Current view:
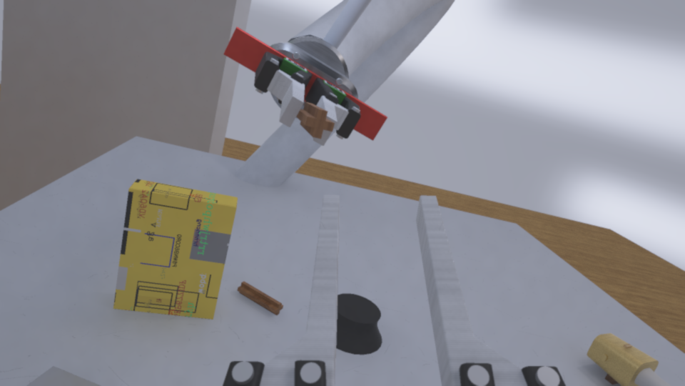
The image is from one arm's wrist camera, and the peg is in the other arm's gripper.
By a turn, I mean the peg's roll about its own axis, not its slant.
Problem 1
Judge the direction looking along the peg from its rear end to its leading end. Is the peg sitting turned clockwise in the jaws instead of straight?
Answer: yes
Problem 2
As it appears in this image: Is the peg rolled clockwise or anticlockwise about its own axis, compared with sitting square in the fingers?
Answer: anticlockwise
